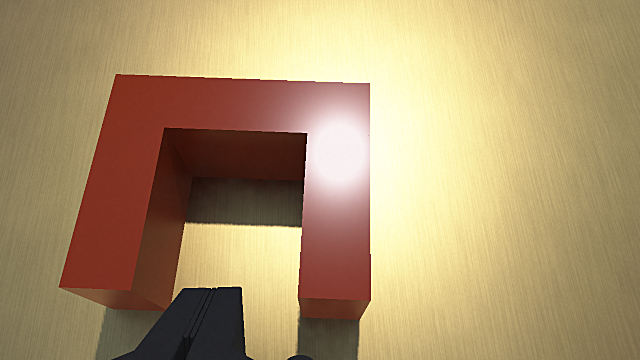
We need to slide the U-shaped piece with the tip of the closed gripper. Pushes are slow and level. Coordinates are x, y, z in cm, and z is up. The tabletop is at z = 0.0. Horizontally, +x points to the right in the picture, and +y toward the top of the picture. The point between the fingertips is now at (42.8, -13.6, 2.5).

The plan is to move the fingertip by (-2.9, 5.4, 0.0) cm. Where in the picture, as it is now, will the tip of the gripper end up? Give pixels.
(130, 132)

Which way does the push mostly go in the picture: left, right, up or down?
up

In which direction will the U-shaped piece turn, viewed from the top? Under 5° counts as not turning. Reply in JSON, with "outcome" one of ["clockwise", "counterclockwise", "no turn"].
{"outcome": "clockwise"}

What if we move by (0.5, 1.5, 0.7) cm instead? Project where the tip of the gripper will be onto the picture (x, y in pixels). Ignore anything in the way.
(236, 261)

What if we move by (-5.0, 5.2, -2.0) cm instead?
(87, 168)

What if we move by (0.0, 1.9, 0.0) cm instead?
(222, 255)

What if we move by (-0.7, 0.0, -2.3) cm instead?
(206, 342)
